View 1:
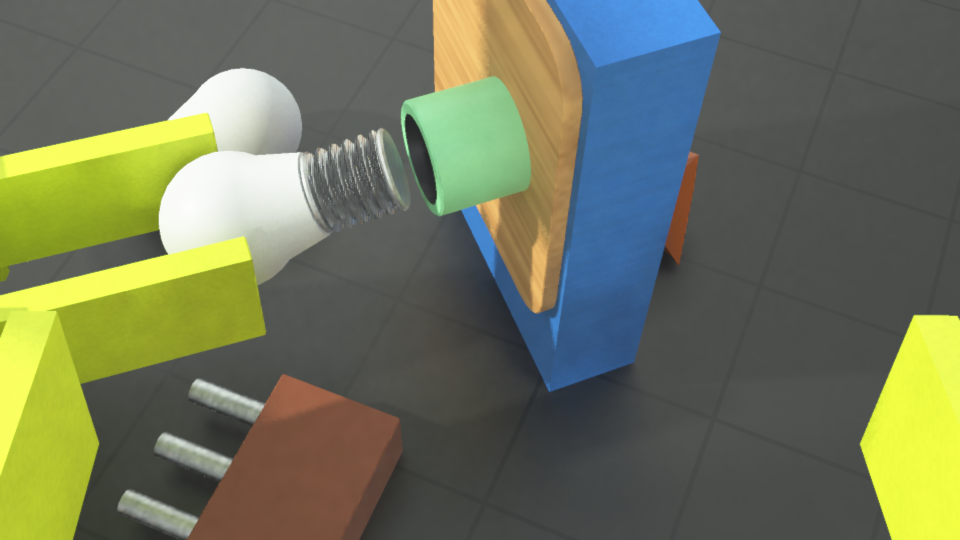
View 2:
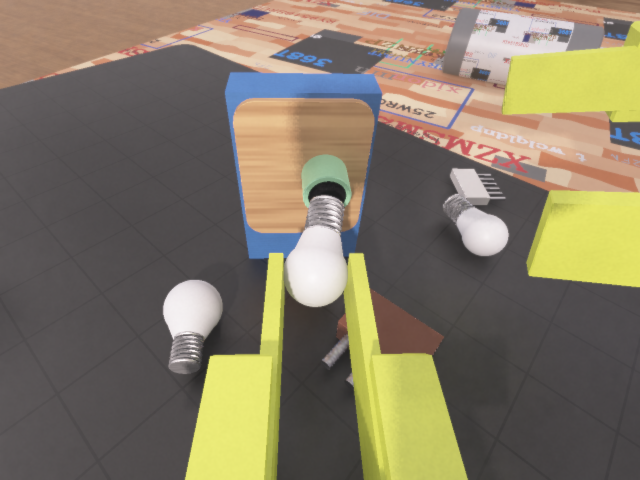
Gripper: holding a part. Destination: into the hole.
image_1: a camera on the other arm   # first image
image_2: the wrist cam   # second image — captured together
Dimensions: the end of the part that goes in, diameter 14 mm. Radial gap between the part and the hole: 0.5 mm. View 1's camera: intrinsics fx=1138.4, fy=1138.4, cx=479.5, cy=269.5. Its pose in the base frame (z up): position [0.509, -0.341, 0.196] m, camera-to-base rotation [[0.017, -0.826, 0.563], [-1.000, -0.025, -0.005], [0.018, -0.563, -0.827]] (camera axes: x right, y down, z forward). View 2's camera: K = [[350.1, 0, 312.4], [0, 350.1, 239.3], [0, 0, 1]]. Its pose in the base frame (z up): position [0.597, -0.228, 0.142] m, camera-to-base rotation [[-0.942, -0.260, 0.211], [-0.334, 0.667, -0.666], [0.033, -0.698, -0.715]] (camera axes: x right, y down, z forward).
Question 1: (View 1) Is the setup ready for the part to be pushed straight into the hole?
Not yet. Swing the part's tail end 21° nearer to the camera, pivoting on its leading end. Move the part 1 mm nearer to the camera. Then guide it straight in.
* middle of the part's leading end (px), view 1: [396, 168]
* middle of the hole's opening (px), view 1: [420, 159]
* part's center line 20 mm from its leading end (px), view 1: [280, 205]
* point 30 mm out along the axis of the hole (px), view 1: [236, 213]
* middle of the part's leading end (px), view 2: [326, 205]
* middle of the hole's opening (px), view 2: [327, 196]
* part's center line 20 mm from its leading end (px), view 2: [319, 251]
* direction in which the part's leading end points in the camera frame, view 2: [0.16, -0.88, 0.46]
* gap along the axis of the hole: 4 mm
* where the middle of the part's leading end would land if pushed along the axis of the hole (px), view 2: [326, 198]
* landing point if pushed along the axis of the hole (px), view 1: [419, 161]
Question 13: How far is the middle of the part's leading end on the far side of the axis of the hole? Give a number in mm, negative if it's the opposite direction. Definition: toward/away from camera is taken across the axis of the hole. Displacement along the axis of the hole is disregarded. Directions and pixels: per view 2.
1
